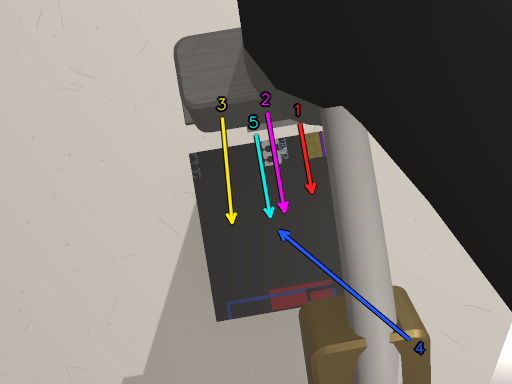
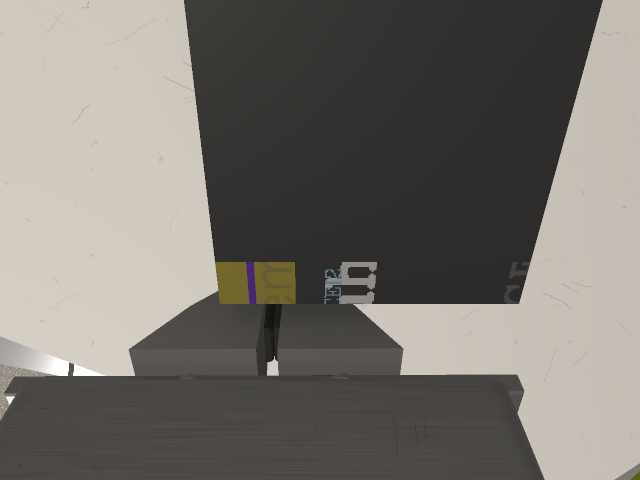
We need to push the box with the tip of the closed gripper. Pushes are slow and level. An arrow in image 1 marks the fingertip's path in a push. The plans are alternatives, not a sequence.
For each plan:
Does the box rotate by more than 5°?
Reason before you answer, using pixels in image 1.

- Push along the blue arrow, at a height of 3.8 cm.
Center of mass: [273, 225]
Path: [408, 339] to [280, 231]
The line of the push goes through the center of mass.
That leaves almost no lever to turn it.
Answer: No.

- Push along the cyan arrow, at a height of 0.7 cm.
Center of mass: [273, 225]
Path: [256, 135] to [270, 216]
The line of the push goes through the center of mass.
That leaves almost no lever to turn it.
Answer: No.
